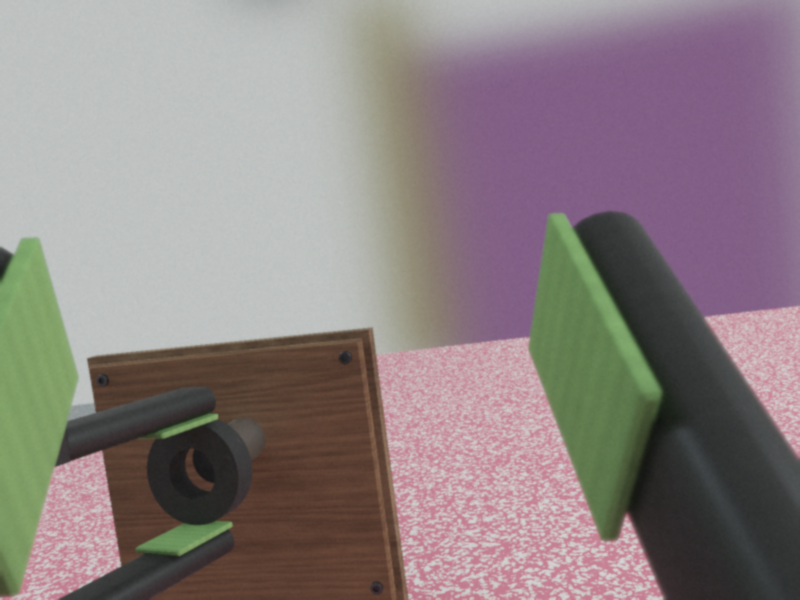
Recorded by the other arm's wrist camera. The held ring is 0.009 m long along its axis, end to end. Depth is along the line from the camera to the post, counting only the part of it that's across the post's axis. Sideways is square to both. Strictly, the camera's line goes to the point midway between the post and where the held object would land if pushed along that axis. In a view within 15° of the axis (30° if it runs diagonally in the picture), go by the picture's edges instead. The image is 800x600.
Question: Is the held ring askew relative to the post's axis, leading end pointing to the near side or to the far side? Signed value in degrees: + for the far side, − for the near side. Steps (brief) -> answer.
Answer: If it were straight, the held ring would be seen about 31° from end-on
It's seen about 34° from end-on
Its rear end leans 34 - 31 = 3° to the far side, so its leading end points to the near side
So: -3

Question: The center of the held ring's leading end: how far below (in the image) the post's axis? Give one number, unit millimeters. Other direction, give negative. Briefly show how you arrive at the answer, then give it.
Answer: Leading end at (207, 466), post at (214, 460)
Gap along the axis ≈ 5.6 mm
Pushed straight on, it lands at (215, 460)
Its miss has a component of 0.7 px toward the bottom of the picture
Scale that way ≈ 3.13 px/mm
Offset = 0.7 / 3.13 = 0.2 mm
So: 0.2

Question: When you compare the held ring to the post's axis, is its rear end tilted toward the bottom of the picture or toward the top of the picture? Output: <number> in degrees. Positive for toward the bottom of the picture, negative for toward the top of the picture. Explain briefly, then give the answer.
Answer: Leading end at (207, 466)
10 mm back along its center line: (189, 474)
If it were straight, that would be at (192, 476)
The difference has a component of 3.0 px toward the top of the picture
At about 3.32 px/mm, that's 3.0 / 3.32 = 0.9 mm
Its rear end leans asin(0.9 / 10) = 5° that way, so its leading end points toward the bottom of the picture
So: -5

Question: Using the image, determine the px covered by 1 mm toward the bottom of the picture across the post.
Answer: 3.1

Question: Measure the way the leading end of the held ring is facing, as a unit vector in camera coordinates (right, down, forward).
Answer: [0.30, -0.07, 0.95]

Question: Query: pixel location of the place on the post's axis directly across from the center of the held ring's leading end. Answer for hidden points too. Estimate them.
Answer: (206, 465)
